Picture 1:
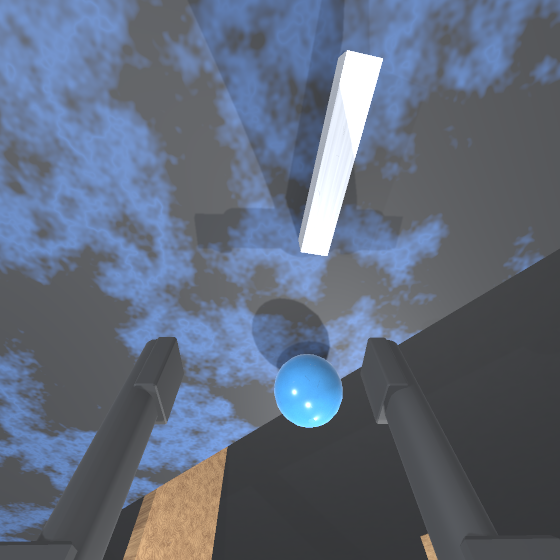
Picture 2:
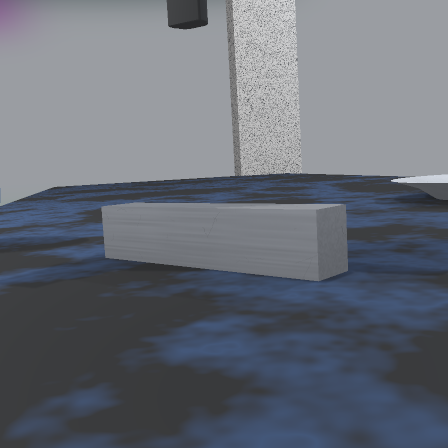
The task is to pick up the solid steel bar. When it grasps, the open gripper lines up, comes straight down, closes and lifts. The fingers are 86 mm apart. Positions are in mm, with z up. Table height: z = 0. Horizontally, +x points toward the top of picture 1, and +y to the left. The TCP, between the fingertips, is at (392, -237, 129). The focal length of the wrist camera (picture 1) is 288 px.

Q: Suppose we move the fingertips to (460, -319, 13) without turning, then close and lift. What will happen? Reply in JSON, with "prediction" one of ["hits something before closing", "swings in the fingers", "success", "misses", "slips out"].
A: {"prediction": "hits something before closing"}

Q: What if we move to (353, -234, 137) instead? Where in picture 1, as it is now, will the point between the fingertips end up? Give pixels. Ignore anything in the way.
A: (267, 424)

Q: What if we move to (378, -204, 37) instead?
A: (231, 283)

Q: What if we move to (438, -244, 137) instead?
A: (289, 282)

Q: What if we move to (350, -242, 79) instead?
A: (280, 348)

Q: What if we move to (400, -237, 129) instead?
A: (272, 344)

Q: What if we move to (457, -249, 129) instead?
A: (304, 223)

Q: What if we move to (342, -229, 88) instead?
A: (262, 366)

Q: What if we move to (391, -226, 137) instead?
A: (248, 371)
